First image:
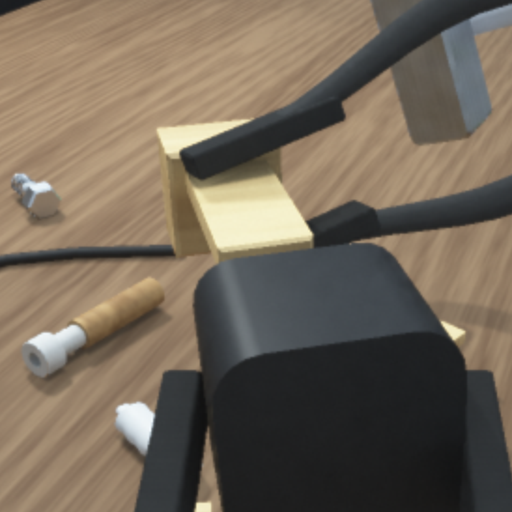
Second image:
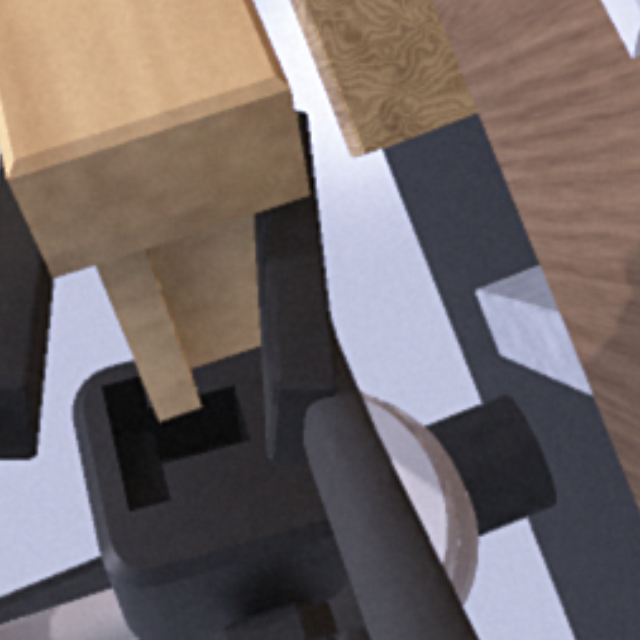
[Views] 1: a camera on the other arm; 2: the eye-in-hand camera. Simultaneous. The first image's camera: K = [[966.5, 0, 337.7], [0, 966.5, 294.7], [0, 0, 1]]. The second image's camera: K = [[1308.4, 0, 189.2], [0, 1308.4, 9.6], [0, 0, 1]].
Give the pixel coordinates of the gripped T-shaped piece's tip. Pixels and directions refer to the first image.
[268, 285]
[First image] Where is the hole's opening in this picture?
[280, 334]
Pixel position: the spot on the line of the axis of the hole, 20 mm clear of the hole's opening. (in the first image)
[262, 282]
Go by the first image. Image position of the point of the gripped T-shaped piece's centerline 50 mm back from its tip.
[219, 183]
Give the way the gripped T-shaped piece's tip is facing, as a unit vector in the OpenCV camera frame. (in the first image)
[0.28, 0.47, -0.83]
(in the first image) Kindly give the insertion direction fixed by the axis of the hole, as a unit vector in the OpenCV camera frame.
[0.21, 0.41, -0.89]
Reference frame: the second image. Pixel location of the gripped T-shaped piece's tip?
[212, 334]
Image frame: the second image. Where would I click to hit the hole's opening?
[178, 429]
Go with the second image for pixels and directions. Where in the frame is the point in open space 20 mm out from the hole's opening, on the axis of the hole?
[168, 368]
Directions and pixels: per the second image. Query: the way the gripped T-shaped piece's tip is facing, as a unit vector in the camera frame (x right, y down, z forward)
[0.16, 0.66, 0.73]
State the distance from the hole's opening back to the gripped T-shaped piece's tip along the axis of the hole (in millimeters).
31.0 mm
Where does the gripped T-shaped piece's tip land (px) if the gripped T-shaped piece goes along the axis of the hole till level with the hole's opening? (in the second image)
[223, 433]
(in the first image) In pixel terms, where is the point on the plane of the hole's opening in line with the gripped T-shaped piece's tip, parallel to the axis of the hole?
[297, 365]
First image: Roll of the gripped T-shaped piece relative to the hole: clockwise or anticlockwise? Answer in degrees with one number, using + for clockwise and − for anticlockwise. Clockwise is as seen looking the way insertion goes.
-1
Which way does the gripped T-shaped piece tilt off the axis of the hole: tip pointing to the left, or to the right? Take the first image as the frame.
Right
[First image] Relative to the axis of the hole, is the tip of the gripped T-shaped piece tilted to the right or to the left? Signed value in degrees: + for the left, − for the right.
-3
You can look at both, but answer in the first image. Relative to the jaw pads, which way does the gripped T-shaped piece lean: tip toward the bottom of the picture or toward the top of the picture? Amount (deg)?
Down, 10 degrees
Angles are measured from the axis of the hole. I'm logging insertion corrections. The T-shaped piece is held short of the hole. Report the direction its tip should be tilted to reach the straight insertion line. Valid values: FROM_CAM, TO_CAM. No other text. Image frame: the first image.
TO_CAM
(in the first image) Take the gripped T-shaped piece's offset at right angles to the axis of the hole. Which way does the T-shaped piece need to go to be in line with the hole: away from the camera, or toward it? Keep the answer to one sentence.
It needs to go toward the camera.
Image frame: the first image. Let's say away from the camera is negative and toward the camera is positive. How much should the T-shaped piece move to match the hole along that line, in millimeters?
+6.2 mm
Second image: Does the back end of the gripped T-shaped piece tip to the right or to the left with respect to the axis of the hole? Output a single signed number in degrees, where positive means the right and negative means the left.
-5
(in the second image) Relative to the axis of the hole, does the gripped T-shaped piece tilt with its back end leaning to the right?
No
